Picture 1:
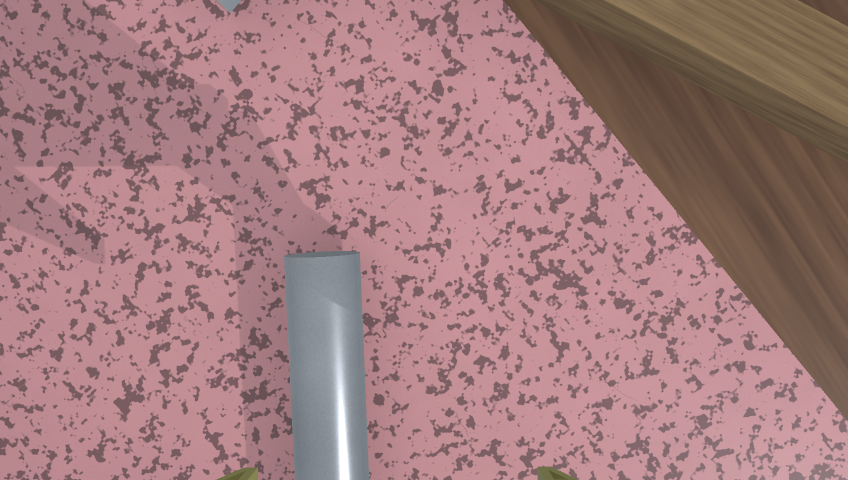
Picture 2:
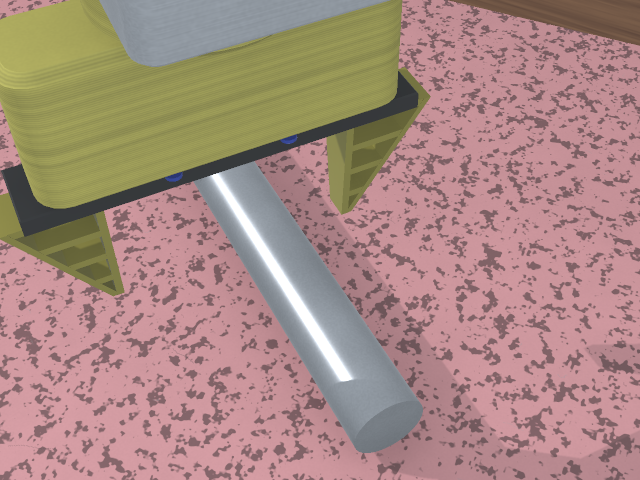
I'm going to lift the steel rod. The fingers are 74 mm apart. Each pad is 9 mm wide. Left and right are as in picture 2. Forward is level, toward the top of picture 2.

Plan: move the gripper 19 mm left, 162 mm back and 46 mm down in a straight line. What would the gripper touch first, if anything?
The hammer
